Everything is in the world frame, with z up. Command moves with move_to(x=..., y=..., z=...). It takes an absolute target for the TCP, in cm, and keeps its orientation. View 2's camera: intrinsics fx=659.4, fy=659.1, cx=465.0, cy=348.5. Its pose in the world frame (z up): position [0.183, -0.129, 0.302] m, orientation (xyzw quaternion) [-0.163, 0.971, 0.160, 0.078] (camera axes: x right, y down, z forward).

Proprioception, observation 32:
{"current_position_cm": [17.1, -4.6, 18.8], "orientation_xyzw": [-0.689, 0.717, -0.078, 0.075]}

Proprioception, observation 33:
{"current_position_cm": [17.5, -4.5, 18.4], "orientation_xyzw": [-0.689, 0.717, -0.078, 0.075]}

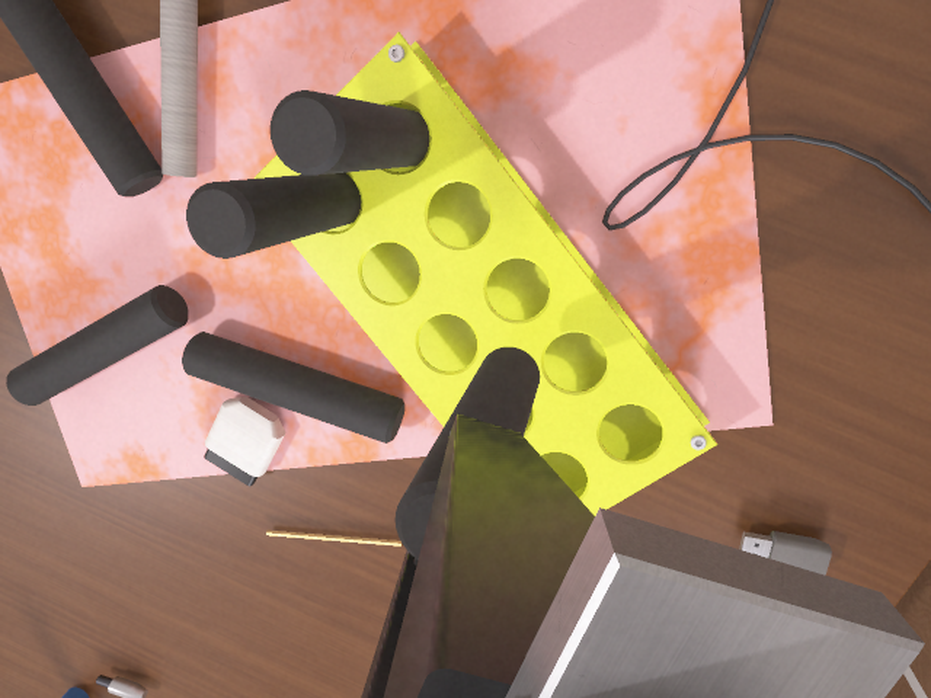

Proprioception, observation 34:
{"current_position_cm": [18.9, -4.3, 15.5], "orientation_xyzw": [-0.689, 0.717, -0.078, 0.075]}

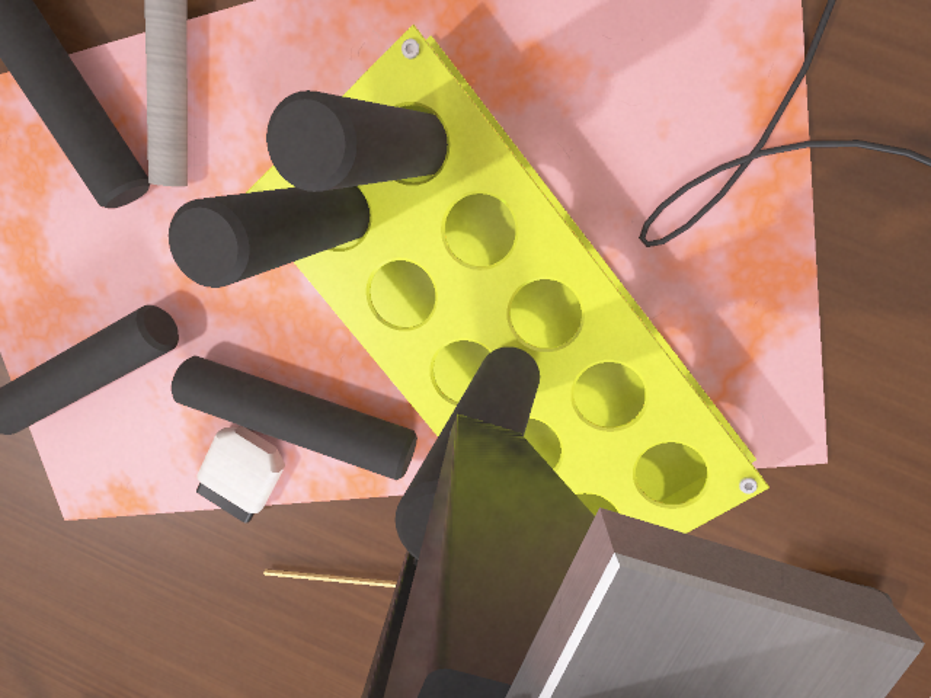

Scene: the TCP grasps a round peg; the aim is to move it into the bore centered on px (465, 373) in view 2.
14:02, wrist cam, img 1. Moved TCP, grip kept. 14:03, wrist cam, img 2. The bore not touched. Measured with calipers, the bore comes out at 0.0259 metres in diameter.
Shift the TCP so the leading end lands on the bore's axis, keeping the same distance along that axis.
move_to(x=20.5, y=-3.6, z=15.5)

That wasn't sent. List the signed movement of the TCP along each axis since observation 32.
[1.8, 0.3, -3.3]

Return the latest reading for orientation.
[-0.689, 0.717, -0.078, 0.075]
